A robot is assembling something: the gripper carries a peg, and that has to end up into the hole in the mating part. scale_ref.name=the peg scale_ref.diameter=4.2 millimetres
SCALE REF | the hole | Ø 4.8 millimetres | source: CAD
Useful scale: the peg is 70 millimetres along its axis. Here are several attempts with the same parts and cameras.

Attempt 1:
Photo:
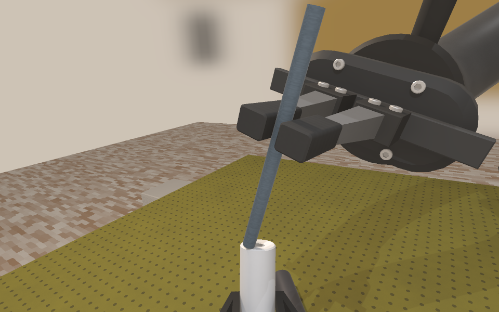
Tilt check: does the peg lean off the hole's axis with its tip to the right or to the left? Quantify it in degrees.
left, 12 degrees
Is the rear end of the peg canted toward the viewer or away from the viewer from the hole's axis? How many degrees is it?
toward, 26 degrees
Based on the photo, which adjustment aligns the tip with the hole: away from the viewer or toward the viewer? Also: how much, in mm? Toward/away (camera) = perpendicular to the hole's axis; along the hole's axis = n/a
away, 4 mm
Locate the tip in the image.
[248, 244]

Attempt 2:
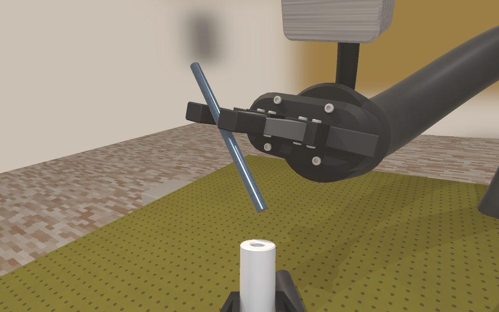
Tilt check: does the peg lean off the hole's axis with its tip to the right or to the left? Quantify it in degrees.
right, 26 degrees
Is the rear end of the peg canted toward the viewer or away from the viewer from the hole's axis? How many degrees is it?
away, 23 degrees
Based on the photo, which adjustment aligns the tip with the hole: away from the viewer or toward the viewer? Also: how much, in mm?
toward, 2 mm
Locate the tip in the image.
[262, 210]

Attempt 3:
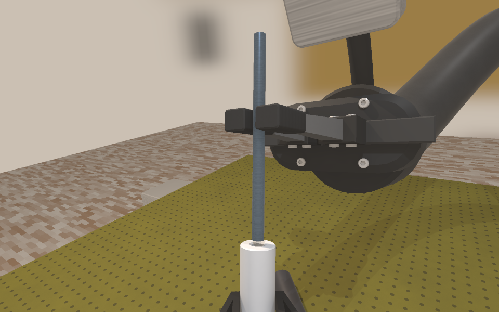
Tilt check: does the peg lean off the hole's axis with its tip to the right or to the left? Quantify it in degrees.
0 degrees
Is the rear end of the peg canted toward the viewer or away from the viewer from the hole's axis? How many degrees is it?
0 degrees
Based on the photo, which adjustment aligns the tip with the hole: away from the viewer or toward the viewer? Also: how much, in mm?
0 mm
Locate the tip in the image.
[257, 239]

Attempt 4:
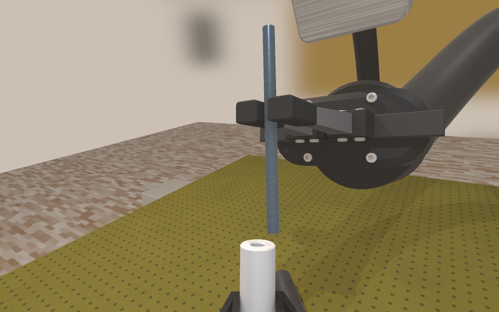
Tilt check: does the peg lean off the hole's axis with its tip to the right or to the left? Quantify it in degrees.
right, 2 degrees
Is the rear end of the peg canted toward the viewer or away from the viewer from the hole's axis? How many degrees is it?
away, 1 degree
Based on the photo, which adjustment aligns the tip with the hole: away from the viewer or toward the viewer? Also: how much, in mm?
away, 1 mm
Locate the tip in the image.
[273, 232]

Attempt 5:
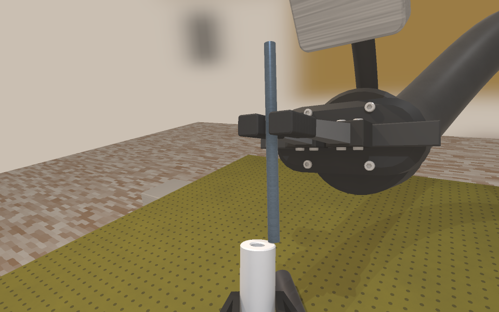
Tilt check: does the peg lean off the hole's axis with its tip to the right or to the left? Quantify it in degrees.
right, 2 degrees
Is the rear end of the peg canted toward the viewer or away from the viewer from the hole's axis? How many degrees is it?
away, 1 degree
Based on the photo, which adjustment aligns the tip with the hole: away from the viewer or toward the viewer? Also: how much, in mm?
toward, 3 mm
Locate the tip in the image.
[273, 241]

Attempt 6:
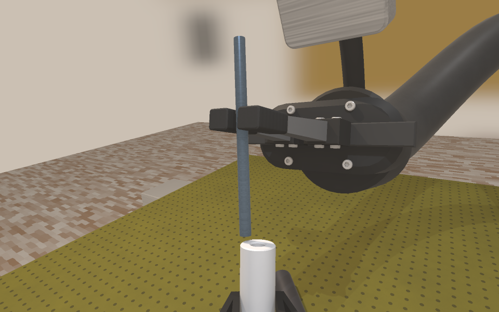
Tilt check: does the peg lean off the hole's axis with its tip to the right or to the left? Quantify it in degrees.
right, 2 degrees
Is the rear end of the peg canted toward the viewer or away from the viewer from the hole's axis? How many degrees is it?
away, 1 degree
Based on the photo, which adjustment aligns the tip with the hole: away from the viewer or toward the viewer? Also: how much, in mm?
toward, 3 mm
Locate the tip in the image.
[245, 235]

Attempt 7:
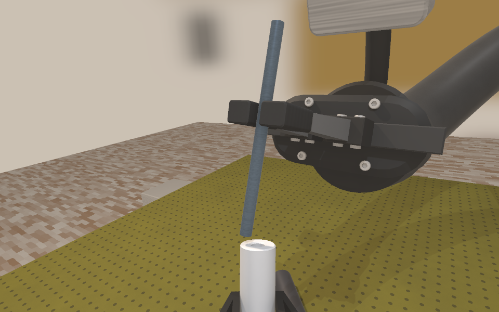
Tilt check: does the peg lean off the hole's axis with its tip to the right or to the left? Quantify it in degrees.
left, 8 degrees
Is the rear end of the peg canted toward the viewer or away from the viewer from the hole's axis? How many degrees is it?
toward, 6 degrees
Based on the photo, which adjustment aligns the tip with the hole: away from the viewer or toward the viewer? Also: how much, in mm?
0 mm
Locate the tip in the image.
[245, 234]

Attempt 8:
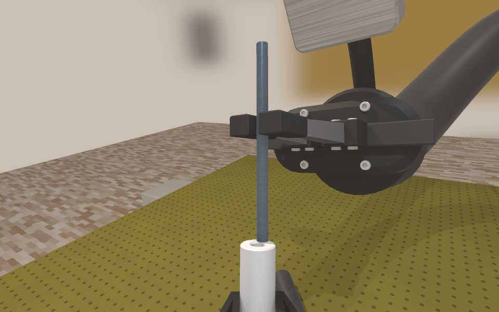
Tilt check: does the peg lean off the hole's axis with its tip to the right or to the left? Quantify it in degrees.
right, 1 degree
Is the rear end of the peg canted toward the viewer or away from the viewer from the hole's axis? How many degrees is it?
0 degrees
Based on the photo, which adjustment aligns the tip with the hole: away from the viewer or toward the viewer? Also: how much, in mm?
toward, 4 mm
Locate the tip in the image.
[262, 240]
